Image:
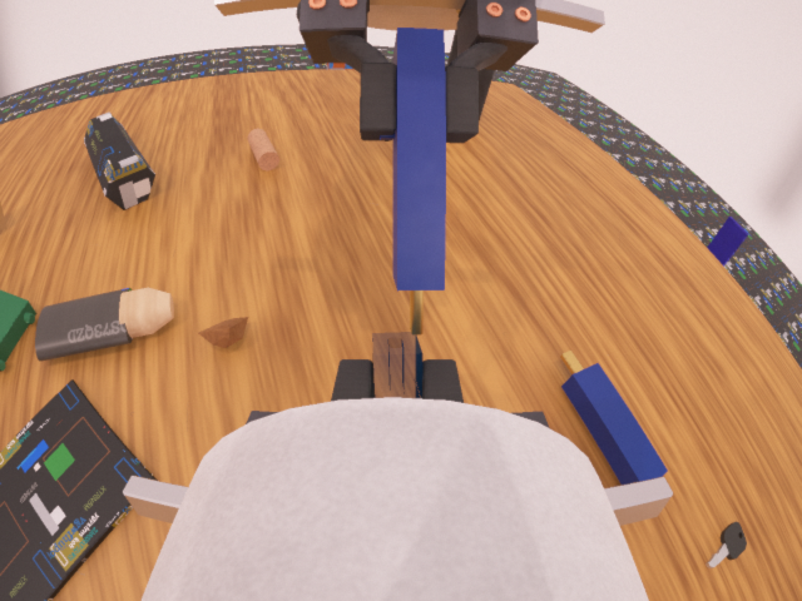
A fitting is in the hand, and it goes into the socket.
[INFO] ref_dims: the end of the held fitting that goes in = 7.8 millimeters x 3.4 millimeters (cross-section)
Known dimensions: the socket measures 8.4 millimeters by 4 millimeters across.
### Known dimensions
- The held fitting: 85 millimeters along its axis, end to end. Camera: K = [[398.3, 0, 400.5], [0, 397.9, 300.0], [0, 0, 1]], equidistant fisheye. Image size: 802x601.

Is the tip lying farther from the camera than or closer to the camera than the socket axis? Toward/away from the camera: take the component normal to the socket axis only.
Farther

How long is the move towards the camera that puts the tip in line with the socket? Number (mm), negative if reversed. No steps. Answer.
8.9

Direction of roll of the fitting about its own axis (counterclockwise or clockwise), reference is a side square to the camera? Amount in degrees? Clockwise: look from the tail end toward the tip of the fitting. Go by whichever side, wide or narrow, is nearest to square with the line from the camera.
Counterclockwise, 6°

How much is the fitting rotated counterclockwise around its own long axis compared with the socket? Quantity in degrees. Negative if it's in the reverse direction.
0

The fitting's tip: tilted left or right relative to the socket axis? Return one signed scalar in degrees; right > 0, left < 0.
-1

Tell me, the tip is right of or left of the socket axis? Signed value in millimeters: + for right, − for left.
5.8

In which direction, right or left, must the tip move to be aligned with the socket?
Left

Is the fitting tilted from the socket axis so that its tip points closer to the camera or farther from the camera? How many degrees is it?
Closer, 1°

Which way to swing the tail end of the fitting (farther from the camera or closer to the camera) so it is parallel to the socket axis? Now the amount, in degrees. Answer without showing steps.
Closer, 1°
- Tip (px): x=416, y=331
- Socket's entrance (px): x=395, y=342
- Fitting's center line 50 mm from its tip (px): x=417, y=157
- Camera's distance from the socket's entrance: 10.9 cm
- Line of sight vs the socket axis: 69°

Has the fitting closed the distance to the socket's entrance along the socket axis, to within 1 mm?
Yes
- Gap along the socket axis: 0.2 mm
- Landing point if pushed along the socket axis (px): x=416, y=331
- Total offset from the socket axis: 10.6 mm
